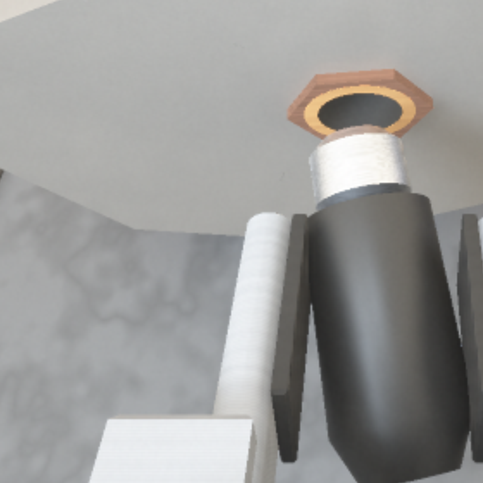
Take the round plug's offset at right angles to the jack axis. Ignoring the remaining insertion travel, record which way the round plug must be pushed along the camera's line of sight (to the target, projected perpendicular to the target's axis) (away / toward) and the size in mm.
Away, 11 mm
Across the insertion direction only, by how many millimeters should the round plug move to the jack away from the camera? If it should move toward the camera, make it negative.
+11 mm
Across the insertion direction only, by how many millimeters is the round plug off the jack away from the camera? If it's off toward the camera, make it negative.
-11 mm
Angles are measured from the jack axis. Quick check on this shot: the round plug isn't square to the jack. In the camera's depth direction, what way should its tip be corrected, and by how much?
Away from the camera, 6°
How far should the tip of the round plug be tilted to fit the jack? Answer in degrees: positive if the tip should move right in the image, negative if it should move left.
+7°
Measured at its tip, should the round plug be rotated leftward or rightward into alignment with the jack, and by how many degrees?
Rightward, 7°
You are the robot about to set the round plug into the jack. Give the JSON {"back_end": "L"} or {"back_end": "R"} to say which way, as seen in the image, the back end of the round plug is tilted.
{"back_end": "R"}
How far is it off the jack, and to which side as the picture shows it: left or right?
1 mm to the left
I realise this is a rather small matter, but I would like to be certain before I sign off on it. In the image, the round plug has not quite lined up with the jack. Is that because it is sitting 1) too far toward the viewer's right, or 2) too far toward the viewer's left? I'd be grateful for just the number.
2
